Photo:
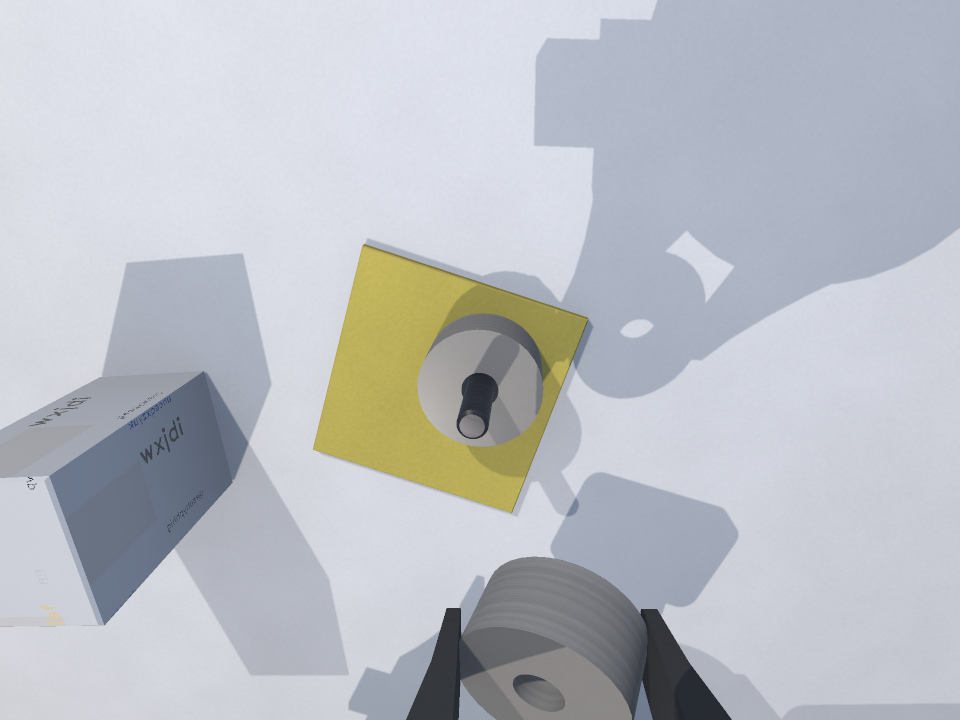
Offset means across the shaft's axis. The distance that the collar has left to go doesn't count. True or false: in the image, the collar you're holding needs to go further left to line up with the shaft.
True
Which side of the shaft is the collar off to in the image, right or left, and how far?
Right, 17.3 mm
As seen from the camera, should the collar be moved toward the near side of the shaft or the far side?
near
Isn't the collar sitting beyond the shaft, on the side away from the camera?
Yes
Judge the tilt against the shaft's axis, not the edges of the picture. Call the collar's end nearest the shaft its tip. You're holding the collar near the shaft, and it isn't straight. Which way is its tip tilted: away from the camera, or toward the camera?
toward
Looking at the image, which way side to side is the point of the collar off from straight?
Right
